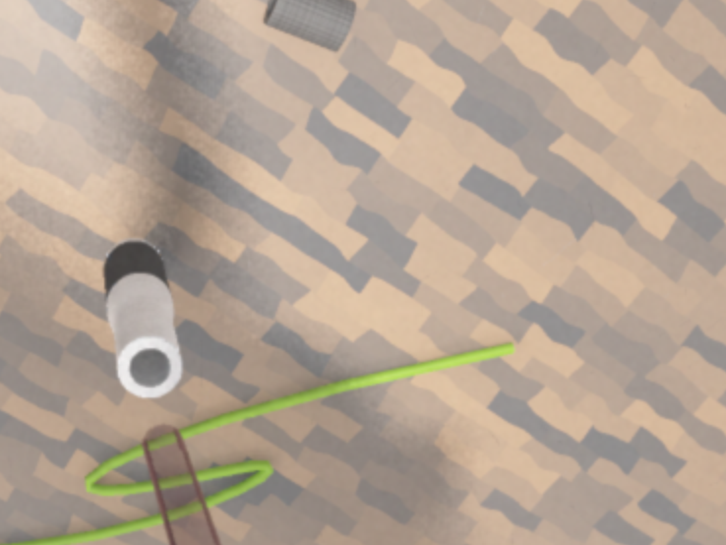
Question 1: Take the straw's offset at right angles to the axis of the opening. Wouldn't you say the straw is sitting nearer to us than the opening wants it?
No
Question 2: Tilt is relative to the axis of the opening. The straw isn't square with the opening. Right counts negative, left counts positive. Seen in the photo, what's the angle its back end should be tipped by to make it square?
3°
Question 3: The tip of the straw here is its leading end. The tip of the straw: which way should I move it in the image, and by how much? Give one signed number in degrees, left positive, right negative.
-3°
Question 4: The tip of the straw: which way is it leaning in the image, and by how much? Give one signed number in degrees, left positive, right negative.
3°
